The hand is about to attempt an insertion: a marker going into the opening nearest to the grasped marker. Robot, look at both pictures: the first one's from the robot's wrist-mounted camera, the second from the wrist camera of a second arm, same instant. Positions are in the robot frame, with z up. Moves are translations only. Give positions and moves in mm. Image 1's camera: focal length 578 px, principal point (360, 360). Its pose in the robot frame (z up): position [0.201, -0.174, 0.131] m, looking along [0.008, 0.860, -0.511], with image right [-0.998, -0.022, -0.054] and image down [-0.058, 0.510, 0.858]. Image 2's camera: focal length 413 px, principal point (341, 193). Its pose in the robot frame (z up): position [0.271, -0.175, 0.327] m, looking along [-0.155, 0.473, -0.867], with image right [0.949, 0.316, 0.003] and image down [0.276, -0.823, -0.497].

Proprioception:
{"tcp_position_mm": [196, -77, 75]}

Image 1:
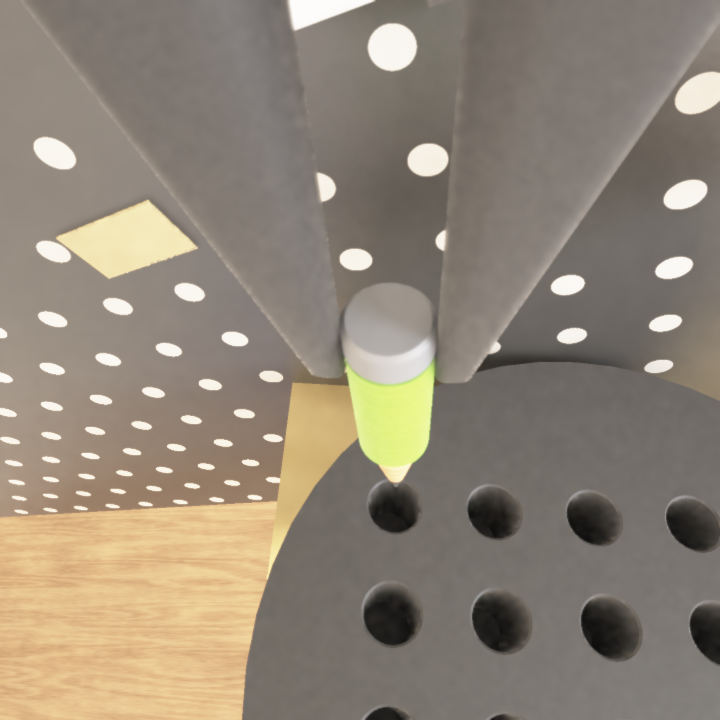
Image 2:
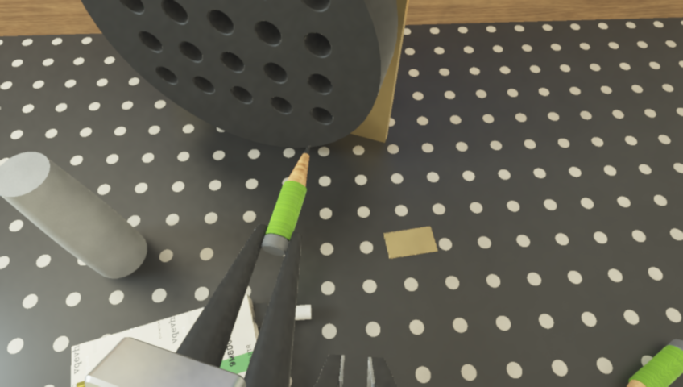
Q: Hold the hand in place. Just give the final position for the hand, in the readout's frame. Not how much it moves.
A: [196, -77, 75]
